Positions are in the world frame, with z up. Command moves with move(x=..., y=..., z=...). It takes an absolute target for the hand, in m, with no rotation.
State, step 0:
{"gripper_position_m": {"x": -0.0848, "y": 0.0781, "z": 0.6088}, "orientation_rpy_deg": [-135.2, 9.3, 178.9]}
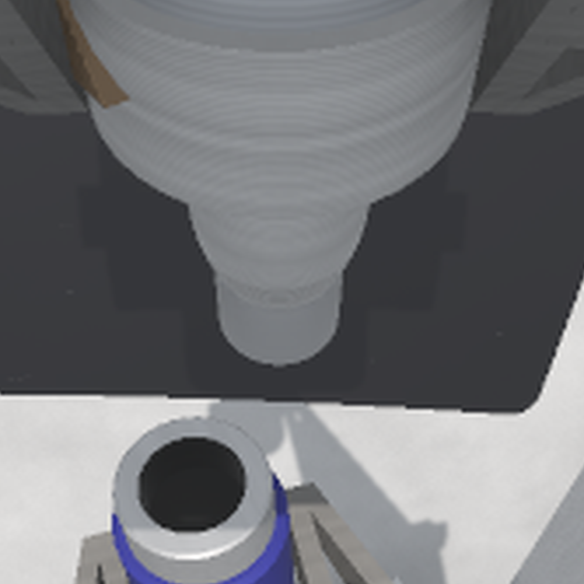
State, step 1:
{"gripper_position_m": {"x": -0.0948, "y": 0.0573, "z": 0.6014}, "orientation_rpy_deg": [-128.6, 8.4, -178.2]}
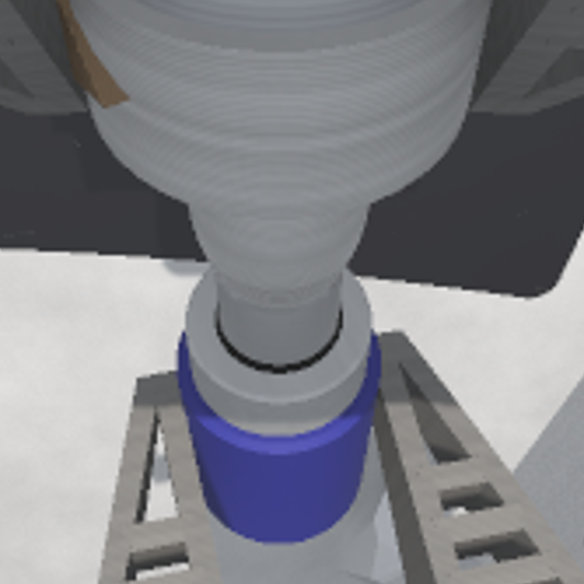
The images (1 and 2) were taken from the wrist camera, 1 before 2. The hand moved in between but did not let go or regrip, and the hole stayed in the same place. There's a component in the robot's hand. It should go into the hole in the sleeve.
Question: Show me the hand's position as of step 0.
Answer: {"x": -0.0848, "y": 0.0781, "z": 0.6088}
